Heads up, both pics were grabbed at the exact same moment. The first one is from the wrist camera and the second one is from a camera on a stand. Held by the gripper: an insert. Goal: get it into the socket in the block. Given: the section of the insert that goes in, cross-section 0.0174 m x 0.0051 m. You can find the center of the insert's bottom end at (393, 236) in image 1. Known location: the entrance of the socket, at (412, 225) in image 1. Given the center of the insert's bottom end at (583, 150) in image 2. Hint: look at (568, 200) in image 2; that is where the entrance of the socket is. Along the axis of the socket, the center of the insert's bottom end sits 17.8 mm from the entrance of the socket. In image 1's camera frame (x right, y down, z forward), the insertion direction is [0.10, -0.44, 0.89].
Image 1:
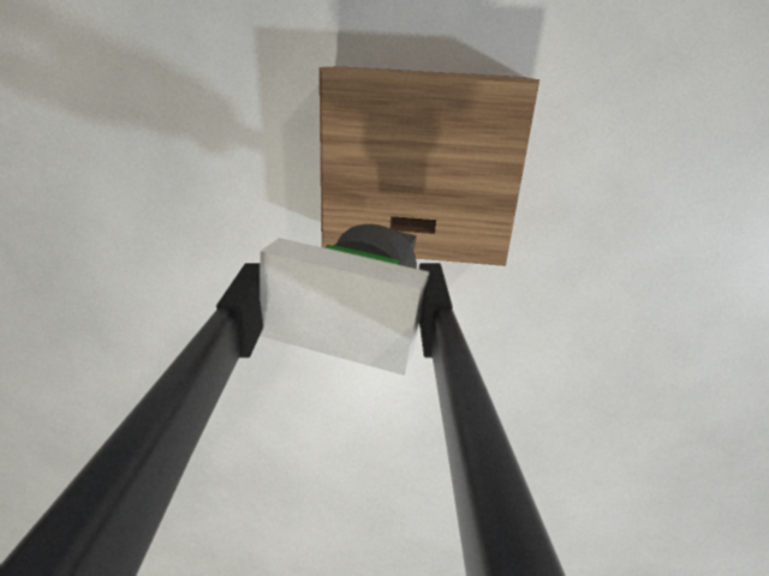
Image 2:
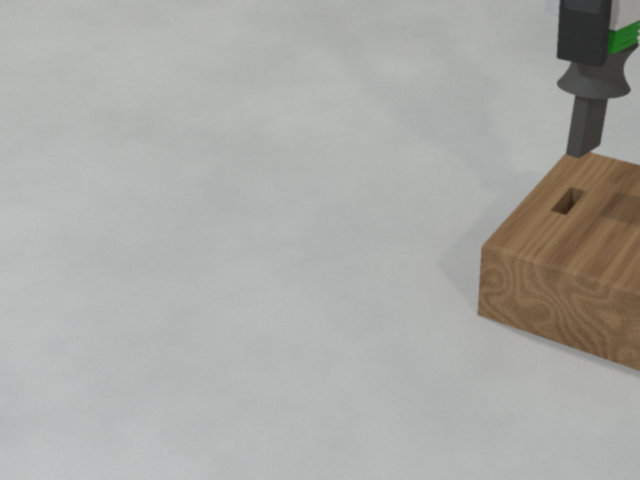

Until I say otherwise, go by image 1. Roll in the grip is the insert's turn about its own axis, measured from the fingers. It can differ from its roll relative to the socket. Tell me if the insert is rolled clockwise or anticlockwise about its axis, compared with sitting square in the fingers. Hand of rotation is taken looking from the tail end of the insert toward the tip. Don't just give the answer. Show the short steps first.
Across its tip, its midline runs from (371, 231) to (414, 241)
Square in the fingers, that would run from (371, 234) to (415, 238)
So it's rolled about 7° clockwise
=> Clockwise
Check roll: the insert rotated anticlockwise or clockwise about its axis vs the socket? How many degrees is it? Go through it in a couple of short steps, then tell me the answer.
Across its tip, its midline runs from (371, 231) to (414, 241)
Matched to the socket, that would run from (371, 233) to (415, 239)
So it's rolled about 5° clockwise
=> Clockwise, 5°
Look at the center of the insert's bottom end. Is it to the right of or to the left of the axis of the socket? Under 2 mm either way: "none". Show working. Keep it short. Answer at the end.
Tip at (393, 236), socket at (412, 225)
Gap along the axis ≈ 17.8 mm
Pushed straight in, it lands at (396, 221)
Its miss has a component of 16.5 px to the left
Scale that way ≈ 2.5 px/mm
Offset = 16.5 / 2.5 = 6.6 mm
=> Left
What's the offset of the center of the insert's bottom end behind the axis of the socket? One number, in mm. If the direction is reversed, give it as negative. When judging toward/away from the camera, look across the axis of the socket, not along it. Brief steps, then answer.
Image 1: tip at (393, 236), socket at (412, 225)
Image 2: tip at (583, 150), socket at (568, 200)
Let g be the gap along the axis, d the offset away from image 1's camera, and s the offset to the right in image 1
s ≈ -6.6 mm
In image 1 it looks 5.0 mm out along the axis: 0.32 g + 0.95 d + 0.05 s = 5.0
In image 2 it looks 18.2 mm out along the axis: 0.85 g + 0.23 d - 0.48 s = 18.2
Solving: g = 17.8 mm, d = -0.4 mm
=> -0.4
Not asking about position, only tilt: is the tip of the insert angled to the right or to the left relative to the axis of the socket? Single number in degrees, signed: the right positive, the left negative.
9
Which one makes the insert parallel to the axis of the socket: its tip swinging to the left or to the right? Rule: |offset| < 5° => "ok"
Left
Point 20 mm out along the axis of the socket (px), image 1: (410, 242)
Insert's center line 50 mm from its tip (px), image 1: (347, 296)
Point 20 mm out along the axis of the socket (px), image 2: (573, 152)
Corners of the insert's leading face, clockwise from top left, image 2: (566, 154), (587, 142), (599, 145), (578, 158)
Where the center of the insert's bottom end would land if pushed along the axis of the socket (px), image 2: (578, 193)
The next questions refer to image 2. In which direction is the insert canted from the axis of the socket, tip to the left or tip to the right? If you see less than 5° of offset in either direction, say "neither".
neither
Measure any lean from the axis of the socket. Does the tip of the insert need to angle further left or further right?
Further right
